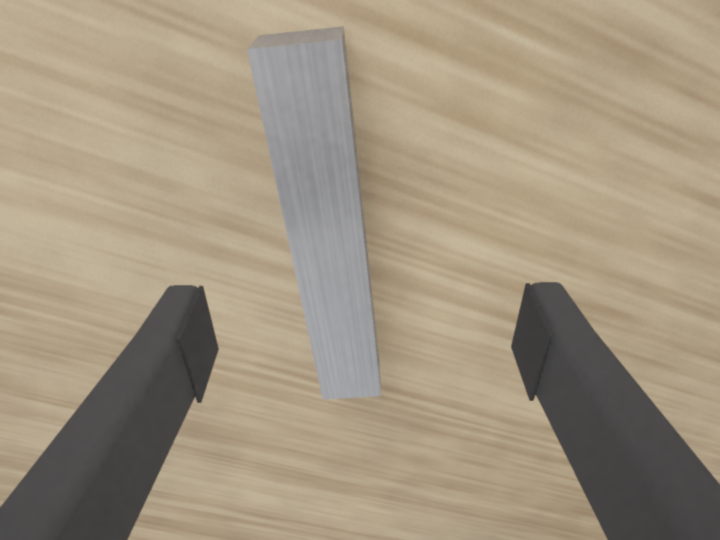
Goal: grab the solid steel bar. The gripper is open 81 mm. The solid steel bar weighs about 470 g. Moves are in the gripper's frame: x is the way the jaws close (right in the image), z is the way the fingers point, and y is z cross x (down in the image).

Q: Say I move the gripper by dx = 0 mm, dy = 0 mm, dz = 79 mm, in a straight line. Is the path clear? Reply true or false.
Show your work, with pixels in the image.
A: Path of the gripper's tip: [364, 317] to [363, 184]
Height above the table: 55 mm to -24 mm
After 56 mm, a finger hits the table at [474, 238].
Answer: false
